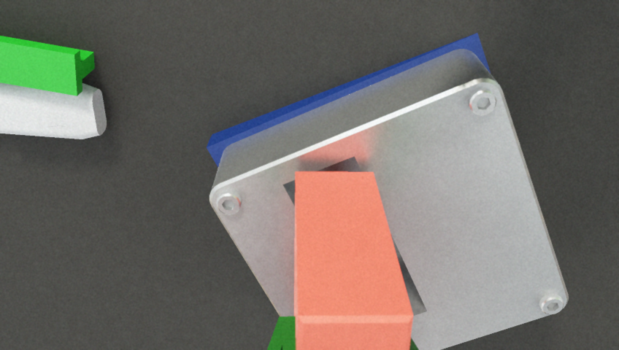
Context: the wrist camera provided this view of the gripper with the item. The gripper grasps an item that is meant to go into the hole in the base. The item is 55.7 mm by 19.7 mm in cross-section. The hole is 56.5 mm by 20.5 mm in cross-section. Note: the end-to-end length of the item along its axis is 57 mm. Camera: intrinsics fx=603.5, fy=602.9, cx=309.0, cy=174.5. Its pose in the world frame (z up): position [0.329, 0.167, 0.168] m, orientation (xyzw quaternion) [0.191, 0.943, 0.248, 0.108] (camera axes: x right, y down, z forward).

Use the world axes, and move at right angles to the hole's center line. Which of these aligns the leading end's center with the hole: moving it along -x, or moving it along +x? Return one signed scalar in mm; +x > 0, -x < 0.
-8
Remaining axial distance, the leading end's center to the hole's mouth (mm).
4 mm
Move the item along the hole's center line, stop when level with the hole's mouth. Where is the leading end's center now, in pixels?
(330, 252)
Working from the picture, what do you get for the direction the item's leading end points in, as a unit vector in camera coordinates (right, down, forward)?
[-0.03, -0.45, 0.89]
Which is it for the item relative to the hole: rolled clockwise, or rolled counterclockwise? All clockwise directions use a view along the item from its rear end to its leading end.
clockwise
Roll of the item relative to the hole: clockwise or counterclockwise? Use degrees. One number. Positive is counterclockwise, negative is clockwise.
-26
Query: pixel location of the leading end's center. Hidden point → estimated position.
(330, 261)
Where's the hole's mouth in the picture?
(359, 251)
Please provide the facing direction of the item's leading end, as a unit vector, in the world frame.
[0.16, 0.01, -0.99]
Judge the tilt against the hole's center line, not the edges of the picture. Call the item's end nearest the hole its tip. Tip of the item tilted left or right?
Left
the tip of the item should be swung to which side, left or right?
right
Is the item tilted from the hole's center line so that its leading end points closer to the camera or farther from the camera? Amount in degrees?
2° farther
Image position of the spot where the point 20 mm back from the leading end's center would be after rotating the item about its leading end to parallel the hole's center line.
(332, 310)
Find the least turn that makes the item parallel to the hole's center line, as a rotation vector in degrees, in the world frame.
[-1, 3, 0]
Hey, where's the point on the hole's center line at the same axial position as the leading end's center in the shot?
(360, 260)
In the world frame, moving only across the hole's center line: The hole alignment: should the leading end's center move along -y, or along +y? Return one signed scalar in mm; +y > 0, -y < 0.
3
